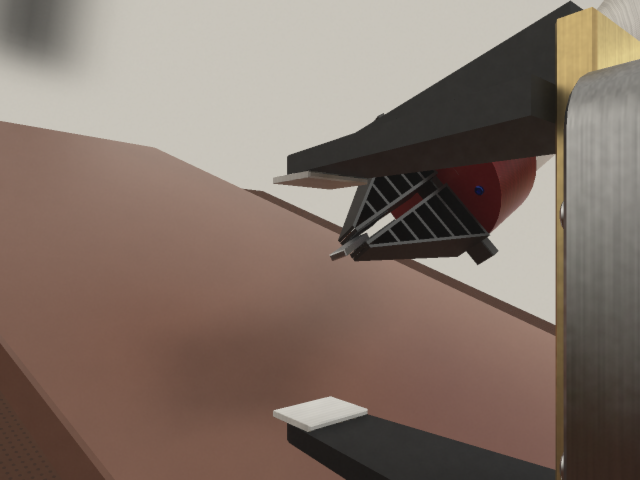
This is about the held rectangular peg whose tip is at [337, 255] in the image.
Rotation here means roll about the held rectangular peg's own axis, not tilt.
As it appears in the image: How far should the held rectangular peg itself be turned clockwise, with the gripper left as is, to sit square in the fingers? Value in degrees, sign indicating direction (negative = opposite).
-18
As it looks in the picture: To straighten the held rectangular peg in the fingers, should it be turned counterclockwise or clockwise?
Counterclockwise
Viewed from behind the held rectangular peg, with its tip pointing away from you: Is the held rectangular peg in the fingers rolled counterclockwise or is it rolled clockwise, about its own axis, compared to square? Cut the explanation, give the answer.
Counterclockwise
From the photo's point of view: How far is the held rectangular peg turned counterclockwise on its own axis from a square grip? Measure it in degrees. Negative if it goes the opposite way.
-18
